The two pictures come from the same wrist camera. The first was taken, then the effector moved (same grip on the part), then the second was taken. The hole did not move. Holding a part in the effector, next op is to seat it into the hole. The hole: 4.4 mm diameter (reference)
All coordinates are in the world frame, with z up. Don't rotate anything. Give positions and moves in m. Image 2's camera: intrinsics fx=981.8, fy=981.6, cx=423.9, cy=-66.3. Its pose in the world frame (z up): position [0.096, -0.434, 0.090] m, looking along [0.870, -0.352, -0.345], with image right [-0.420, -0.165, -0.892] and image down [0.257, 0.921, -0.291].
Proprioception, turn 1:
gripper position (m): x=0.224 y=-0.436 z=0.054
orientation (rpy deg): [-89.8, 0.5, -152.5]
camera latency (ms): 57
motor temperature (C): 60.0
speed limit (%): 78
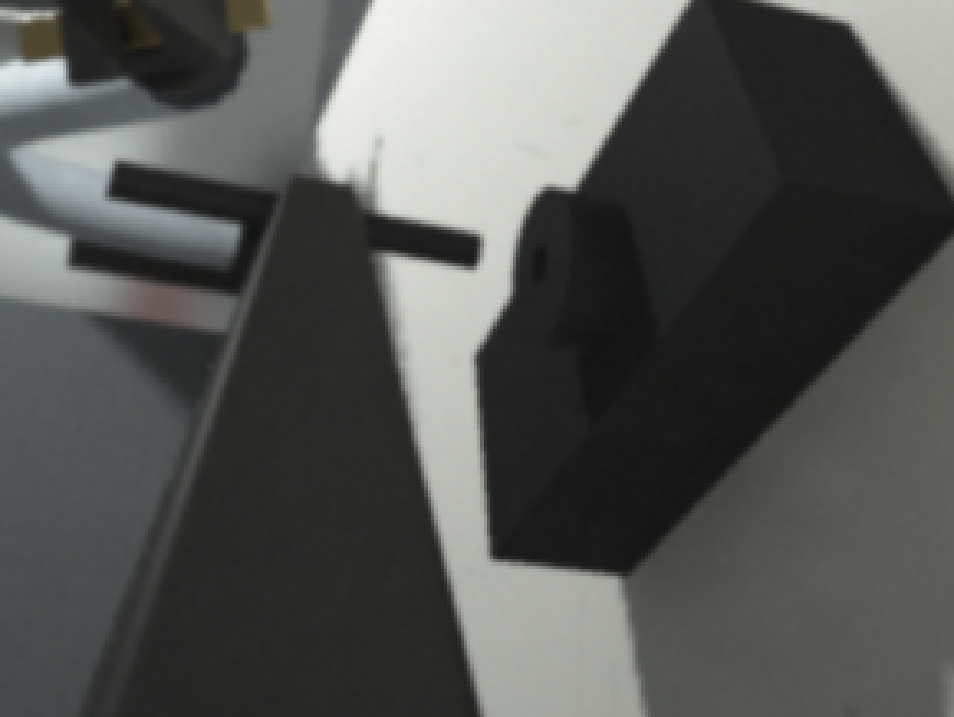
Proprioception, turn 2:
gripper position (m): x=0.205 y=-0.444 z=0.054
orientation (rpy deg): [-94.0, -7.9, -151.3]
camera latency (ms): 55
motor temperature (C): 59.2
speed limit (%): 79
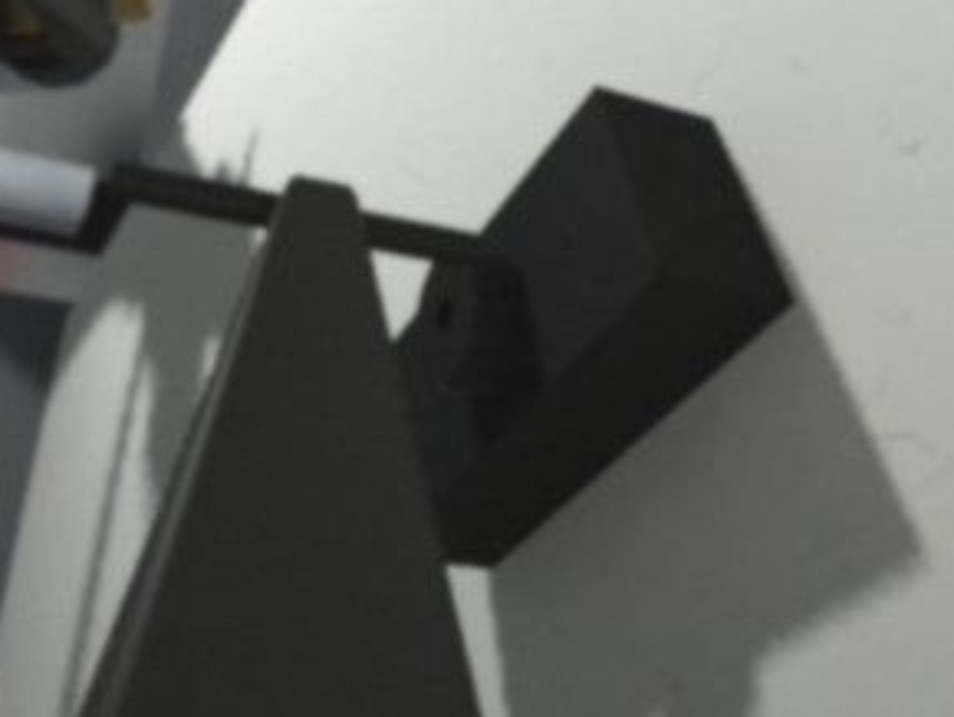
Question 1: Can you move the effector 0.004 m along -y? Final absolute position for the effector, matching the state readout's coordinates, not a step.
x=0.205 y=-0.448 z=0.054
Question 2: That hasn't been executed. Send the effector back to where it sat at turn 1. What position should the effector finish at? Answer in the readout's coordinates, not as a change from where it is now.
x=0.224 y=-0.436 z=0.054
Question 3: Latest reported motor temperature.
59.2 C
